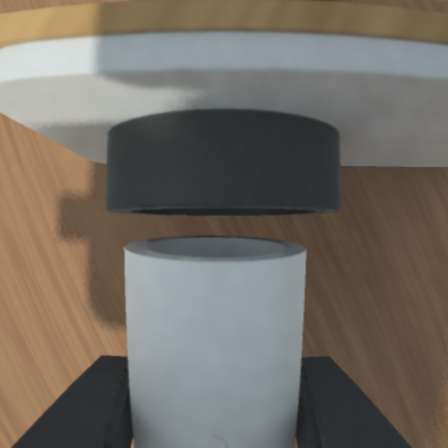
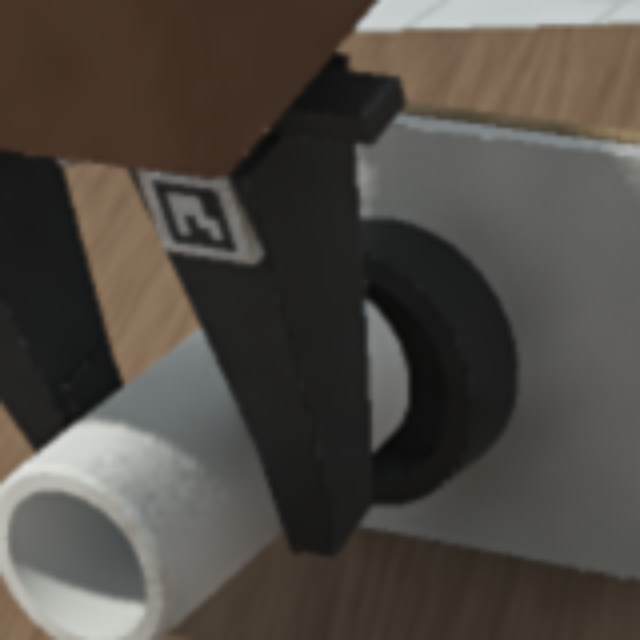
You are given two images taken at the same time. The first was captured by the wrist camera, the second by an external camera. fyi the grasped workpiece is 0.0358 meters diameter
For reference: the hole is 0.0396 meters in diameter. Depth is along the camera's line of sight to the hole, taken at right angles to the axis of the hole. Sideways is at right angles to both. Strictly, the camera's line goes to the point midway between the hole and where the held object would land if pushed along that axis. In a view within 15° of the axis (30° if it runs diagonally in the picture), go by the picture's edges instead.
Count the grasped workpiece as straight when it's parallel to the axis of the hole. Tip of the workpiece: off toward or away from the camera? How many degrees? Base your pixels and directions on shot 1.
Toward, 6.3°
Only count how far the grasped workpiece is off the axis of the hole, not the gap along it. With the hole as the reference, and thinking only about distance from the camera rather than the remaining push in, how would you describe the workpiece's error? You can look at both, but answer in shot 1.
Closer to the camera than the target
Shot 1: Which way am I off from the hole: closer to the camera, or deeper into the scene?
Closer to the camera.
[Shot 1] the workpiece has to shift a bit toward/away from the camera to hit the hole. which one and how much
away, 5.9 mm
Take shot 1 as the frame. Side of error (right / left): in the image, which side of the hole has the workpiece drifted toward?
Left
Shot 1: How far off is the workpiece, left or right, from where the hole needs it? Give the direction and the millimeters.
1.7 mm left
